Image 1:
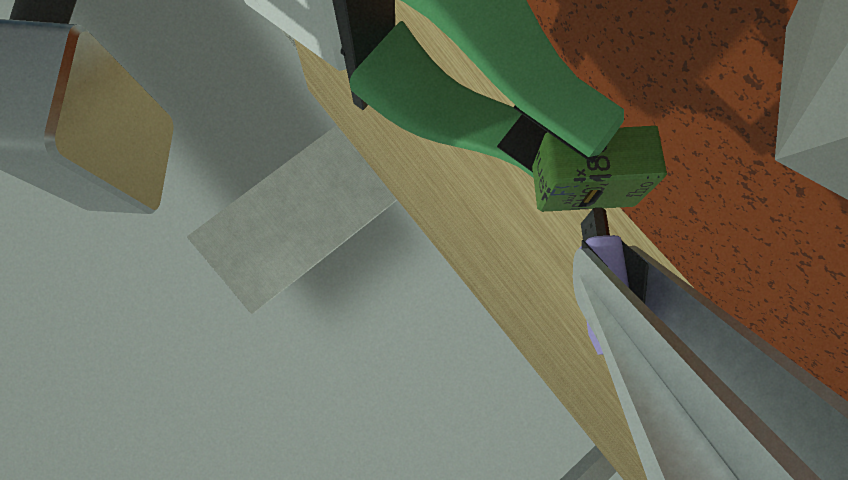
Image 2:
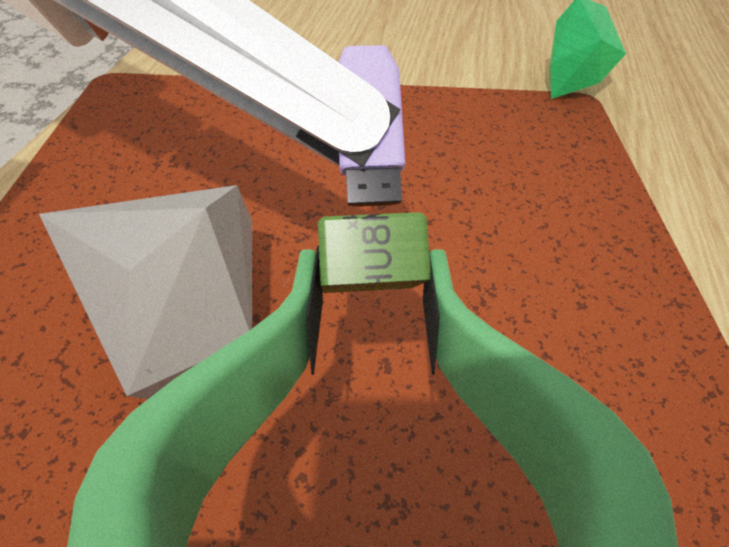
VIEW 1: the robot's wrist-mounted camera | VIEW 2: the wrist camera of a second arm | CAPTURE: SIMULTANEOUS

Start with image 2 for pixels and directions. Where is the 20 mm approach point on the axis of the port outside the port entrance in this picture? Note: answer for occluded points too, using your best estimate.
[371, 149]
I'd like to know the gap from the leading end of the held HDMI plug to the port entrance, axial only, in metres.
0.0054 m
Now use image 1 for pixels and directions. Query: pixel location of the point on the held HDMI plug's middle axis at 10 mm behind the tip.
[598, 246]
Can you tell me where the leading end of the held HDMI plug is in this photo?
[593, 215]
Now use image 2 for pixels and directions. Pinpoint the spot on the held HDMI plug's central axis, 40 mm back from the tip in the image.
[365, 57]
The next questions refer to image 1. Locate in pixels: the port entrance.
[591, 198]
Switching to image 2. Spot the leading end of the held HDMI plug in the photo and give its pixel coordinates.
[374, 204]
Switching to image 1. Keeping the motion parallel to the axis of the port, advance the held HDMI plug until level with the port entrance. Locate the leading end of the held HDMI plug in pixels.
[591, 198]
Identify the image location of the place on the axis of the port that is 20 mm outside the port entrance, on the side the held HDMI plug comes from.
[600, 261]
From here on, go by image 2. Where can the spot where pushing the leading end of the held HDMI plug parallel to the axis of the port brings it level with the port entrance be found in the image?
[375, 224]
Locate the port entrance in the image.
[375, 224]
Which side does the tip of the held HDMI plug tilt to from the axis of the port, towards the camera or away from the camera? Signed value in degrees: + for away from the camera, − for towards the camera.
0
